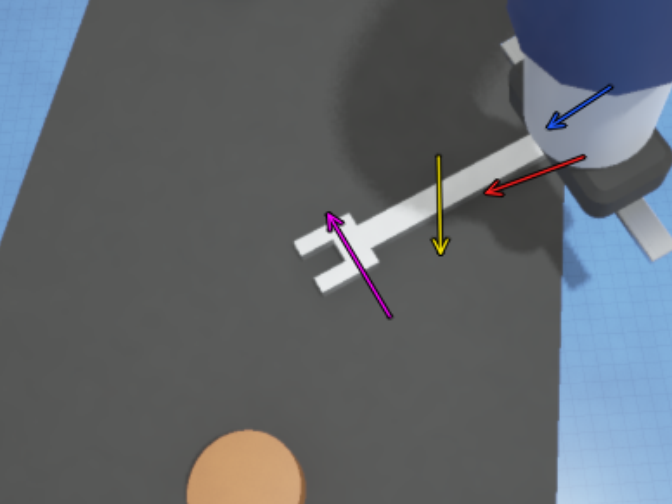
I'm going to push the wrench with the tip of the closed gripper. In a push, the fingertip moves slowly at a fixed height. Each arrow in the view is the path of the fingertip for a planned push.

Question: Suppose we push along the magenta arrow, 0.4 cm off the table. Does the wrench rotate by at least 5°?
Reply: Yes
